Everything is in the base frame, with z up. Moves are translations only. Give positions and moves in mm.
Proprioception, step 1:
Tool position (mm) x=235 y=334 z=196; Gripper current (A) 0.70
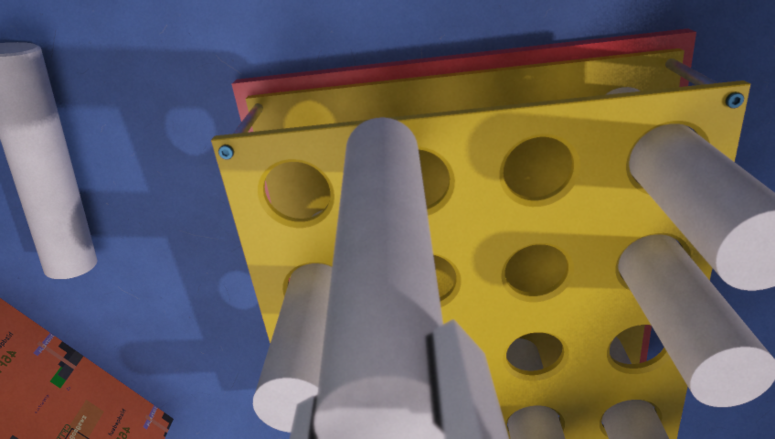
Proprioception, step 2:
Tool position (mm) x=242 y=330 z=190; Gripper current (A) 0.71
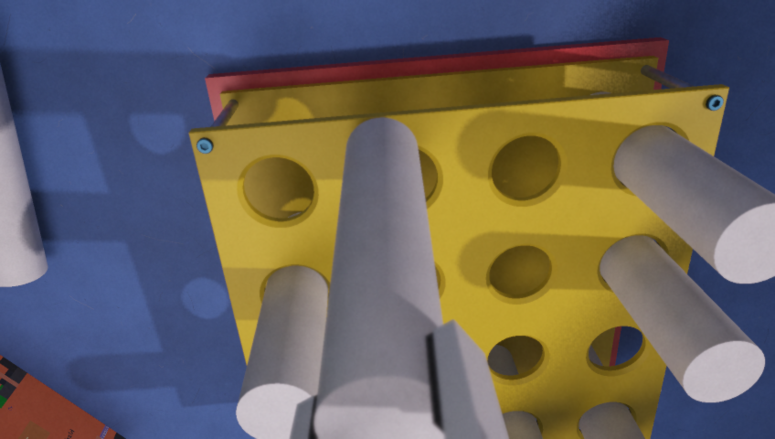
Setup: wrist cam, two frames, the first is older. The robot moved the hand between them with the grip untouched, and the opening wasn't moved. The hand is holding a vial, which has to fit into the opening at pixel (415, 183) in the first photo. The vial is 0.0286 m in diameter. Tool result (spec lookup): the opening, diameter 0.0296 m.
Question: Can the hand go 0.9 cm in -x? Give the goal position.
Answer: x=233 y=330 z=190
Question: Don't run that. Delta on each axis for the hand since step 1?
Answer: x=7 y=-4 z=-6
